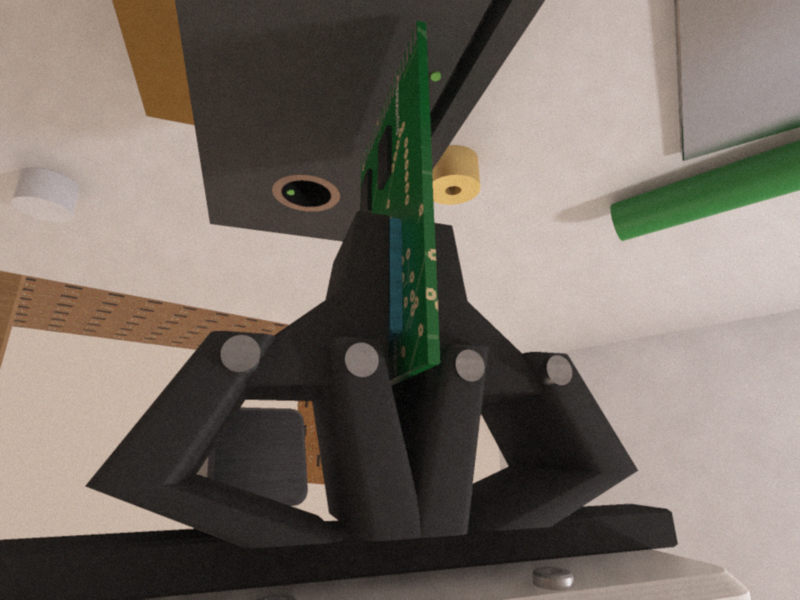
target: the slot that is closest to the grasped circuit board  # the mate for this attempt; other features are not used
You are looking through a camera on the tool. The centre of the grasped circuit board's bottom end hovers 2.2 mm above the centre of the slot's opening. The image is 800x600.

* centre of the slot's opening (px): x=456, y=80
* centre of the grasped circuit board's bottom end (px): x=387, y=104
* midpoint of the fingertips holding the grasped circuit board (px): x=387, y=246
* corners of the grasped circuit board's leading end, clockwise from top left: x=417, y=19, x=426, y=22, x=367, y=161, x=361, y=160
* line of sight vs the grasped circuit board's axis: 47 degrees
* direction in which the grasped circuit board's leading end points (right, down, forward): [-0.01, -0.95, 0.32]
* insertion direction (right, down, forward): [-0.01, -0.95, 0.32]
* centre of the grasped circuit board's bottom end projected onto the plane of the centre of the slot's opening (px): x=387, y=96
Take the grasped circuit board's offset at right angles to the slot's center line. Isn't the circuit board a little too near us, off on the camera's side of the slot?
No
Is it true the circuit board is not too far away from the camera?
No
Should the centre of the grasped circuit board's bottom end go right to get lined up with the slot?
yes
